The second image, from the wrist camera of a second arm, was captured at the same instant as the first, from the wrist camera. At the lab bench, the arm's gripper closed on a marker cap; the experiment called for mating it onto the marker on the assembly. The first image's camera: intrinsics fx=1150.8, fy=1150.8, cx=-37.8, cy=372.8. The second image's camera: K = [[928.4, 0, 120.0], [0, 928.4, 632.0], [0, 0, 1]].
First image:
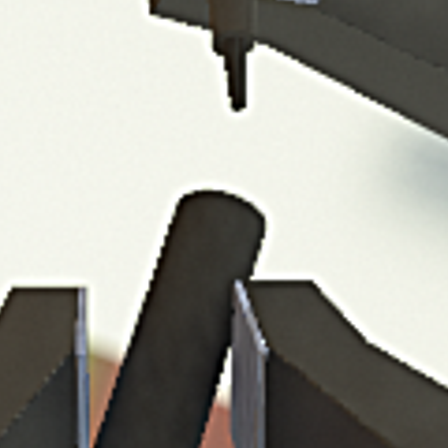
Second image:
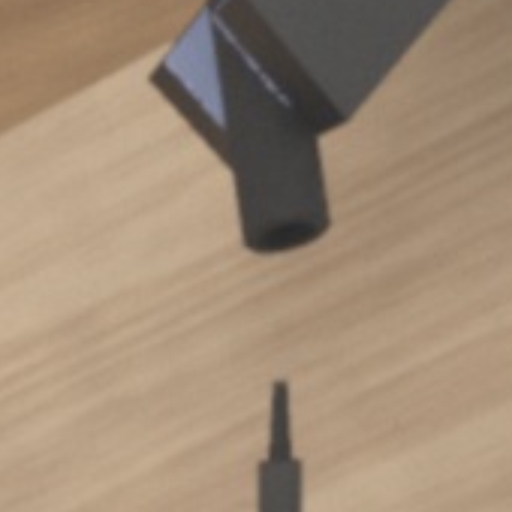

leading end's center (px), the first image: [221, 215]
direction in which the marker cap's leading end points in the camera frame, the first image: [0.35, -0.88, 0.34]

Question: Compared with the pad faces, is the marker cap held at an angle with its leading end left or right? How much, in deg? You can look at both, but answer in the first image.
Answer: right, 18.2°
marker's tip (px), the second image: [280, 380]
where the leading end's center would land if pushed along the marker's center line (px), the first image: [215, 96]
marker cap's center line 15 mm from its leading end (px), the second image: [268, 117]
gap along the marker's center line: 17.3 mm
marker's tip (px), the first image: [237, 107]

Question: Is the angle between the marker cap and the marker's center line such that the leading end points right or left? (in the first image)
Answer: right
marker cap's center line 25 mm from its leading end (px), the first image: [160, 402]
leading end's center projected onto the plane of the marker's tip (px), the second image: [286, 379]
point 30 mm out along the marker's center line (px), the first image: [251, 319]

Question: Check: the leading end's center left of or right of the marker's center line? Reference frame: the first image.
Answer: left

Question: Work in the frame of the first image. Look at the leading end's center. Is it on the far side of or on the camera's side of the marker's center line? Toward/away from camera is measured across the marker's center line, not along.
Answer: camera's side

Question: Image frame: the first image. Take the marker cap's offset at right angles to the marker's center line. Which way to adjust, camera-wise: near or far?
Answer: Far.
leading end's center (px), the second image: [286, 235]

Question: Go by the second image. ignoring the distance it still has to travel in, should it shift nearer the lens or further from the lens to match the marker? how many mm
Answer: nearer the lens, 3.6 mm

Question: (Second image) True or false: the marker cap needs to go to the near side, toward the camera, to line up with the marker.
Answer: True
